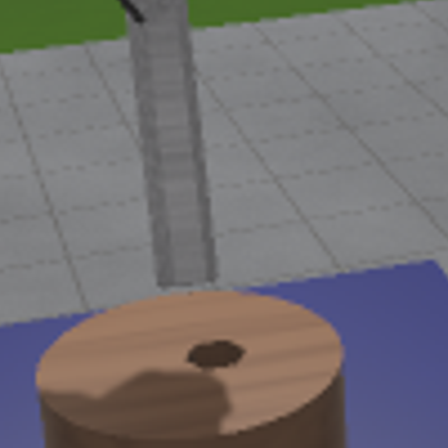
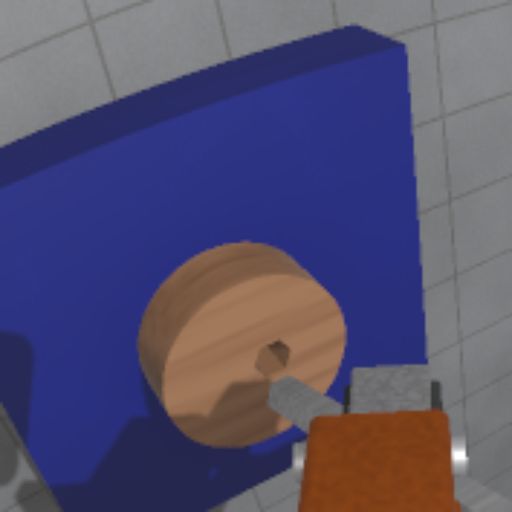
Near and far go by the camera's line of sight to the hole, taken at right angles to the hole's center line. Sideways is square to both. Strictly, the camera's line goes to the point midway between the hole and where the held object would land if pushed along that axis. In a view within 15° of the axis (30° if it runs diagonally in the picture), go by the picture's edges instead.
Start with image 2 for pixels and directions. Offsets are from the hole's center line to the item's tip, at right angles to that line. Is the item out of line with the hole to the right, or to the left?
left
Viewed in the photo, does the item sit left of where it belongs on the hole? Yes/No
Yes
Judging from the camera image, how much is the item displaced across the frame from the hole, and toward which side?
3.0 mm toward the left
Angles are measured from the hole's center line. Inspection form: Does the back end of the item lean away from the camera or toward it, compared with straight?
The back end leans 20° toward the camera.
